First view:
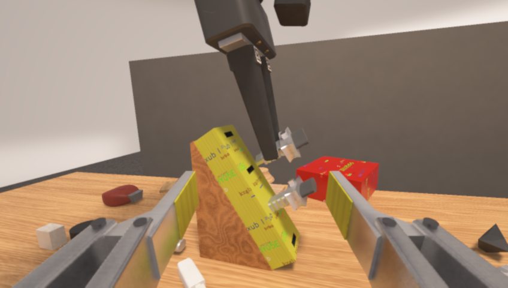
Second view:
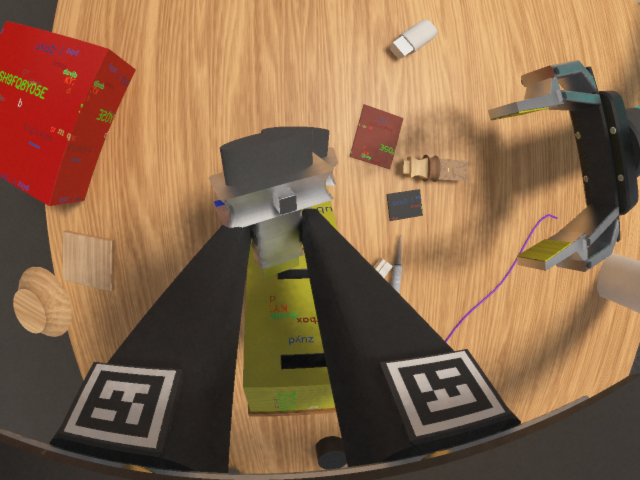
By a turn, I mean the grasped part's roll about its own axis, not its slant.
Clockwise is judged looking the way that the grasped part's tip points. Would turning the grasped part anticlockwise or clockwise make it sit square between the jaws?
clockwise
